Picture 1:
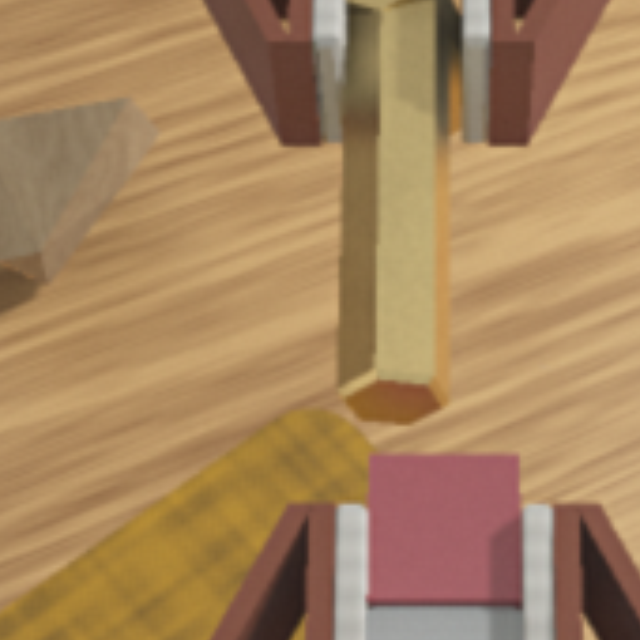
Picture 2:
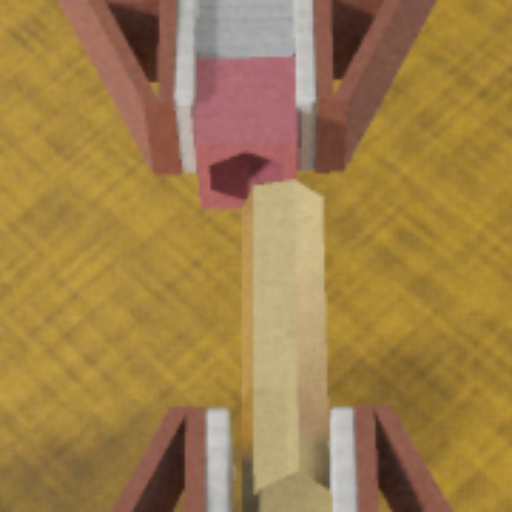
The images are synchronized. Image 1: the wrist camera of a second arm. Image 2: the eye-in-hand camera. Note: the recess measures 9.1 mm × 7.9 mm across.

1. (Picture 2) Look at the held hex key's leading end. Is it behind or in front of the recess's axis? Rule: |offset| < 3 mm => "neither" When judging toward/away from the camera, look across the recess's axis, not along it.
in front

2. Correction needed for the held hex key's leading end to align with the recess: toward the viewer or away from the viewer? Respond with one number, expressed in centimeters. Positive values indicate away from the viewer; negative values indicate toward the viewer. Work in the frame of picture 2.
+0.37

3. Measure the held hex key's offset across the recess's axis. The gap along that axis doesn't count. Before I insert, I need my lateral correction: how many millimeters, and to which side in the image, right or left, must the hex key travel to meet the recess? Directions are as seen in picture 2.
3.5 mm, left

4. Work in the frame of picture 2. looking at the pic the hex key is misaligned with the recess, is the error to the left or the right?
to the right

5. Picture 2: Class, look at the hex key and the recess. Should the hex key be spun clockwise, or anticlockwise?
anticlockwise
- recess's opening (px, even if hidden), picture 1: (444, 491)
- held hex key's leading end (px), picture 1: (393, 403)
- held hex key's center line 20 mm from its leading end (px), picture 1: (396, 170)
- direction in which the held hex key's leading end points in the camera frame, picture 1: [0.00, 0.92, -0.40]
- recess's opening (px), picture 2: (247, 177)
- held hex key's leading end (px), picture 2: (281, 198)
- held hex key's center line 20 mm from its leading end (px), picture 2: (284, 374)
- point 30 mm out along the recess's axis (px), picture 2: (247, 436)
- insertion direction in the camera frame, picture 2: [-0.01, -0.91, 0.42]
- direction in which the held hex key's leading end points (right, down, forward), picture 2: [-0.01, -0.91, 0.42]
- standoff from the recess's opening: 0.52 cm
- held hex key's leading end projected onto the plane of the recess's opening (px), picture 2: (281, 156)
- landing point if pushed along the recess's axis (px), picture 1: (392, 468)

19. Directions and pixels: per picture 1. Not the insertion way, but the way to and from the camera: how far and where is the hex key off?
3.6 mm too close to the camera
